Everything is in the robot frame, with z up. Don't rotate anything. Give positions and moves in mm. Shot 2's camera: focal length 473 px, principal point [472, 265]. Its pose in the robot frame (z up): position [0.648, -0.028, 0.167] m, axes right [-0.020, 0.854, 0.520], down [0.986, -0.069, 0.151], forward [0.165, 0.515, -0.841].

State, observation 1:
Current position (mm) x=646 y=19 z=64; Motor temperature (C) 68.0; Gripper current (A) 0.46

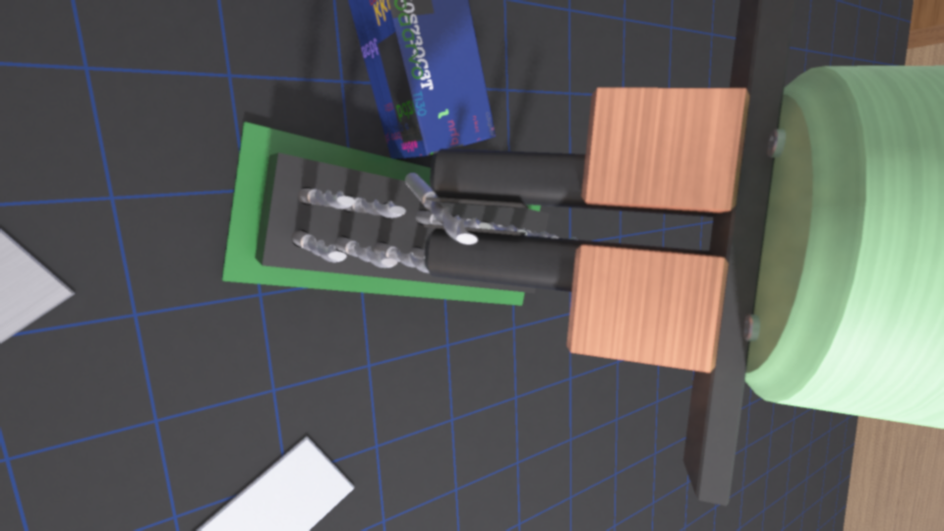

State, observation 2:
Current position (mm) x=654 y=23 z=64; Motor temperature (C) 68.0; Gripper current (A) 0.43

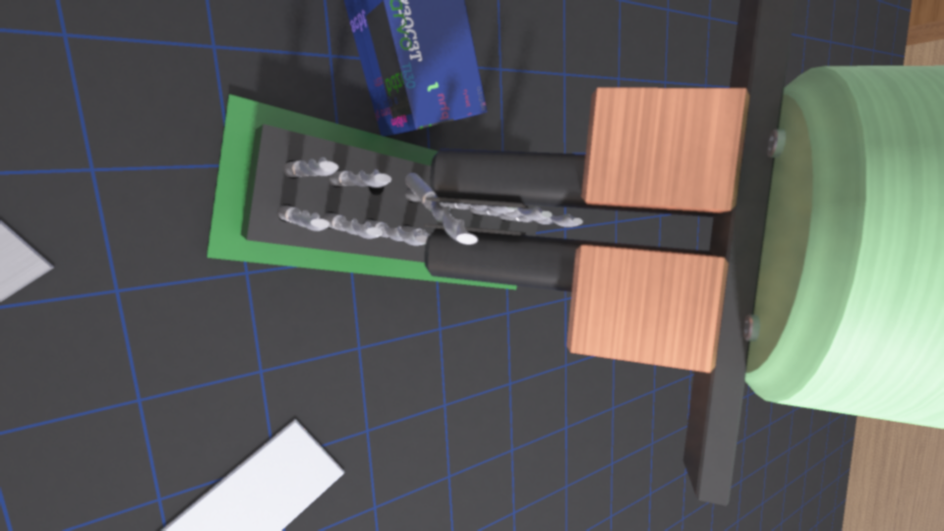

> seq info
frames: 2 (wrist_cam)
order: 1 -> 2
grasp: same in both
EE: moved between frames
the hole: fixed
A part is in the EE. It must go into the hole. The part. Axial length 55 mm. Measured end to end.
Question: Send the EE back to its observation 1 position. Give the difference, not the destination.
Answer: x=-8 y=-4 z=0
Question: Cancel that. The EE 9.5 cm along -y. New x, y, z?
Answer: x=654 y=-72 z=64
